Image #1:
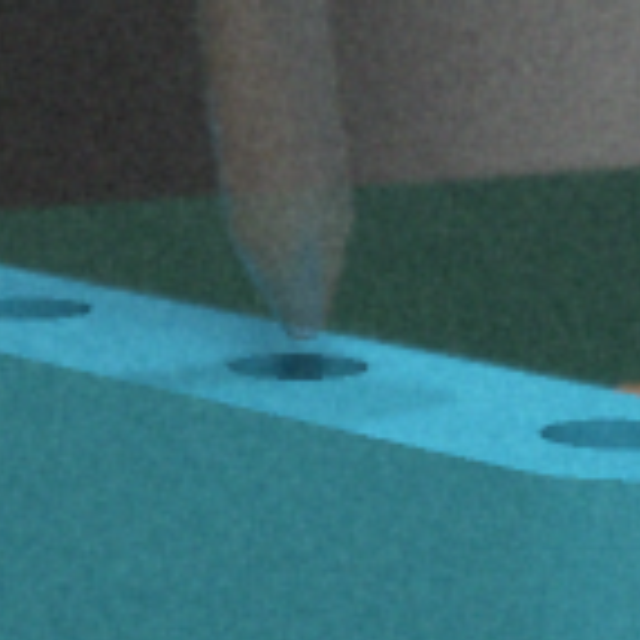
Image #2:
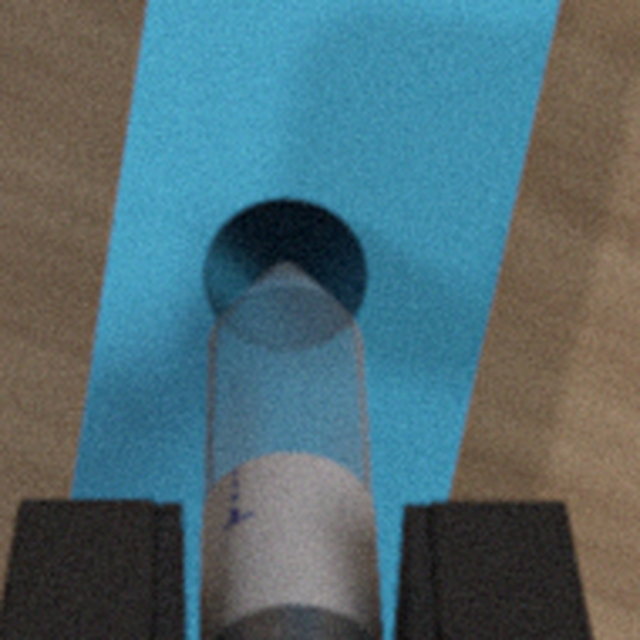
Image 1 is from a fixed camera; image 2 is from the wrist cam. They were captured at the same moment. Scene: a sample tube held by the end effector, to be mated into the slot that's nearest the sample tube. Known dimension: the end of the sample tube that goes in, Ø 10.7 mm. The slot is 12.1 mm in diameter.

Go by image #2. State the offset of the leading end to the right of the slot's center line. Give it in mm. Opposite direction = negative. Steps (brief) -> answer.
Leading end at (283, 279), slot at (285, 276)
Gap along the axis ≈ 2.5 mm
Pushed straight in, it lands at (284, 267)
Its miss has a component of 1.3 px to the left
Scale that way ≈ 13.79 px/mm
Offset = 1.3 / 13.79 = 0.1 mm
=> -0.1
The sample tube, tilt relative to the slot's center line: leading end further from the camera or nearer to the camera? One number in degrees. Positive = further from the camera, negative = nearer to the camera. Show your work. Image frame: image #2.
If it were straight, the sample tube would be seen about 21° from end-on
It's seen about 31° from end-on
Its rear end leans 31 - 21 = 10° further from the camera, so its leading end points nearer to the camera
=> -10
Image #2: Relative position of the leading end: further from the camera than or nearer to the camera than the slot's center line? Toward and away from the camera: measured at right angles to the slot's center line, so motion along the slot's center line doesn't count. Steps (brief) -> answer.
Image #2: leading end at (283, 279), slot at (285, 276)
Image #1: leading end at (305, 337), slot at (298, 366)
Let g be the gap along the axis, d the offset away from image #2's camera, and s the offset to the right in image #2
s ≈ -0.1 mm
In image #2 it looks 0.2 mm out along the axis: 0.35 g + 0.94 d = 0.2
In image #1 it looks 2.4 mm out along the axis: 0.98 g + 0.11 d - 0.14 s = 2.4
Solving: g = 2.5 mm, d = -0.7 mm
=> nearer
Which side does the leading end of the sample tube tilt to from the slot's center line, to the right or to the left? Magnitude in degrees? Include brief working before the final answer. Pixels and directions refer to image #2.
Leading end at (283, 279)
30 mm back along its center line: (289, 532)
If it were straight, that would be at (281, 455)
The difference has a component of 8.4 px to the right
At about 16.45 px/mm, that's 8.4 / 16.45 = 0.5 mm
Its rear end leans asin(0.5 / 30) = 1° that way, so its leading end points to the left
=> left, 1°
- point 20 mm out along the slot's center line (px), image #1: (300, 125)
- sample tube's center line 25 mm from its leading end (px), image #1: (263, 34)
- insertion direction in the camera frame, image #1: [0.00, 0.94, 0.35]
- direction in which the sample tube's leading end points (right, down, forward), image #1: [0.15, 0.96, 0.25]
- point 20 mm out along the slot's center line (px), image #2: (284, 384)
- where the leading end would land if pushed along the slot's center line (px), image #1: (305, 367)
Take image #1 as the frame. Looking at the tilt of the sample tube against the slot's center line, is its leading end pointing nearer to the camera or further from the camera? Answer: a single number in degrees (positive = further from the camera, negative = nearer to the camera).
-6
